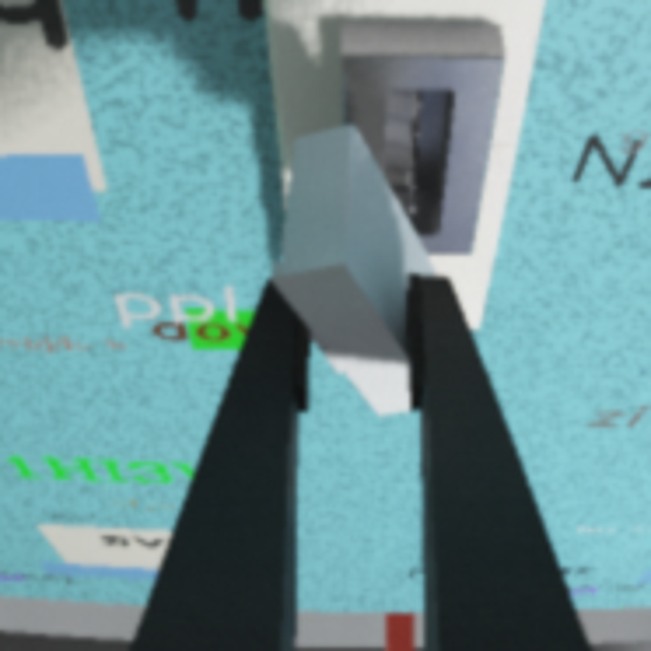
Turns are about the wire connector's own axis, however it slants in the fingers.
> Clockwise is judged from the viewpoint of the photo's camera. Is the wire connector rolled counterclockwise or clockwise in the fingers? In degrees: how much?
22° counterclockwise

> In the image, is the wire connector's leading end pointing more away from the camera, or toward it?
Away

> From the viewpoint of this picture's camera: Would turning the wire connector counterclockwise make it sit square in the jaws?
No

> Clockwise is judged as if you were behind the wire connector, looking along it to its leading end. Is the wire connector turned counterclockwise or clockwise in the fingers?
Counterclockwise

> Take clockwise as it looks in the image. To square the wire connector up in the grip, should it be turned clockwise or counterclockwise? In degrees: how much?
22° clockwise
